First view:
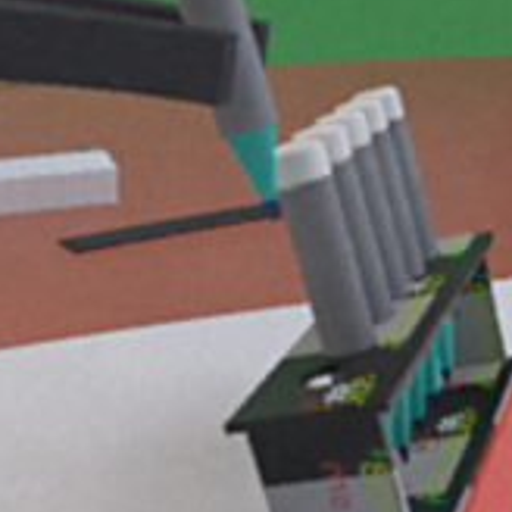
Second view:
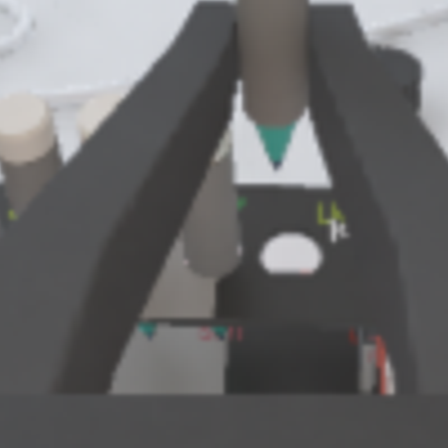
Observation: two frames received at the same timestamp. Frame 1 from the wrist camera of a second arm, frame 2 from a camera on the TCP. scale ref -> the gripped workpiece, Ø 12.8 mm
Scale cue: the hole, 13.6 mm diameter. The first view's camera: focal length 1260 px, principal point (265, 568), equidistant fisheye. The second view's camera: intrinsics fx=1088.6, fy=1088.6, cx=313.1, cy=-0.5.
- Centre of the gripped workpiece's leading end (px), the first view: (275, 221)
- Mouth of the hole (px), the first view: (327, 373)
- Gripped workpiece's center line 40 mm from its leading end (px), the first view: (222, 42)
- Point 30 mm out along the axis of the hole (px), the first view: (290, 244)
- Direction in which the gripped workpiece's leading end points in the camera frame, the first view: [0.27, 0.86, 0.43]
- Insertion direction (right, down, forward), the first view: [0.27, 0.86, 0.43]
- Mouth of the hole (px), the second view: (290, 253)
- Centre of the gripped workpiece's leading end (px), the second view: (276, 169)
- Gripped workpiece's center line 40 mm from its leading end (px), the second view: (272, 32)
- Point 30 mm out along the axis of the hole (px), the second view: (289, 173)
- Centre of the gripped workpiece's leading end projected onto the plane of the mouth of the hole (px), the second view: (279, 264)
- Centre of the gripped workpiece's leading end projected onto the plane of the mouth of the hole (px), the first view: (318, 371)

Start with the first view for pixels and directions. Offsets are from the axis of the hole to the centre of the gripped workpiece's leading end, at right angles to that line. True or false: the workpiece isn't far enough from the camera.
False

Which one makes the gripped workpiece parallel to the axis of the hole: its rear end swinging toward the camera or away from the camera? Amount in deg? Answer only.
0 degrees

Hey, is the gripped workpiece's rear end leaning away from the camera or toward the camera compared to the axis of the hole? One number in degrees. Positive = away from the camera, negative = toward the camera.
0
